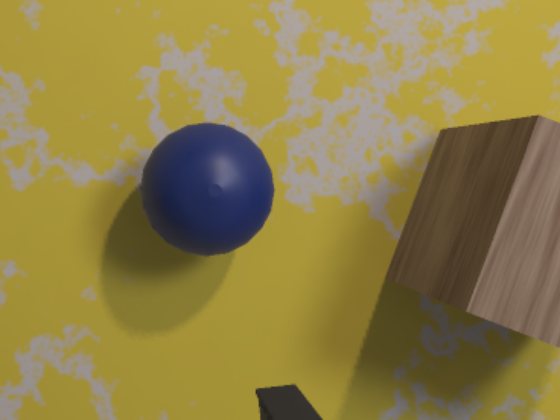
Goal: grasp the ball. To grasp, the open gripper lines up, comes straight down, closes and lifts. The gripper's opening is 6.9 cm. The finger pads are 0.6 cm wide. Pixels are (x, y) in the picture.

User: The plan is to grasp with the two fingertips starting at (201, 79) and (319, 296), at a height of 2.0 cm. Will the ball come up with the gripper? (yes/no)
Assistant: no
